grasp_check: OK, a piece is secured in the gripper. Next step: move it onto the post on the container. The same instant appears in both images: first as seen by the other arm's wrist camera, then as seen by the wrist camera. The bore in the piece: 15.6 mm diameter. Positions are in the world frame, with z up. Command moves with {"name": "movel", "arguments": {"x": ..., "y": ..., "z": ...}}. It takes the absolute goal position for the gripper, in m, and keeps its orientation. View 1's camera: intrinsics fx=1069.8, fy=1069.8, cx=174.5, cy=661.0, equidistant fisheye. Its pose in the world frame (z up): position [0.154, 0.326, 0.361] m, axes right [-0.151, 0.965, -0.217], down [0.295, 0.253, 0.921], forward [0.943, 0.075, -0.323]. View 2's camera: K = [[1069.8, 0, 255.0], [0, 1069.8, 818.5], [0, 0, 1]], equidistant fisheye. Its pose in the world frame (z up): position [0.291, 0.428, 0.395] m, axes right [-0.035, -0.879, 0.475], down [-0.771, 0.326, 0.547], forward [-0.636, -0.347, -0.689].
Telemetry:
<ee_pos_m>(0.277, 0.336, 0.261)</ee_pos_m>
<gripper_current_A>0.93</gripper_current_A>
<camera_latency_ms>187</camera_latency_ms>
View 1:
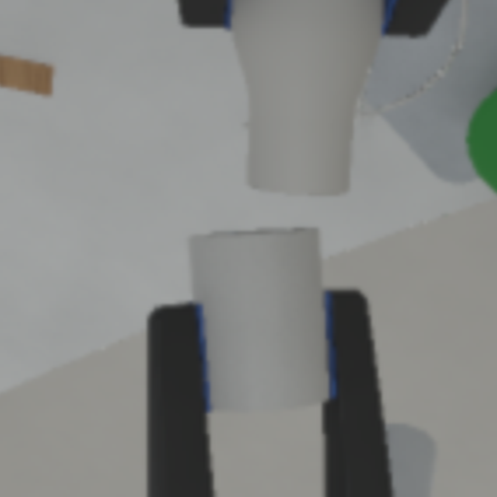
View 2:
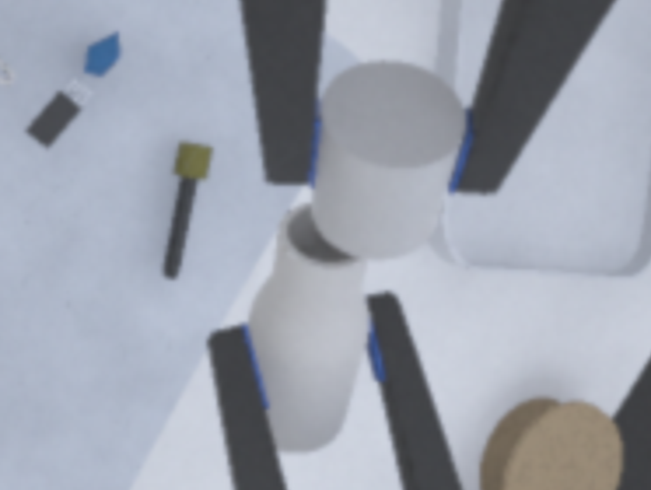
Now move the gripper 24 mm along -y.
{"name": "movel", "arguments": {"x": 0.277, "y": 0.312, "z": 0.261}}
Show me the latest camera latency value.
187 ms
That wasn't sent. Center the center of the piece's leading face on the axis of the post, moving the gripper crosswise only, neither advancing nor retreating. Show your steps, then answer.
Now at (0.277, 0.336, 0.261)
Move by (0.000, 0.006, -0.003)
x: 0.277 + 0.000 = 0.277
y: 0.336 + 0.006 = 0.342
z: 0.261 - 0.003 = 0.258
=> {"name": "movel", "arguments": {"x": 0.277, "y": 0.342, "z": 0.258}}
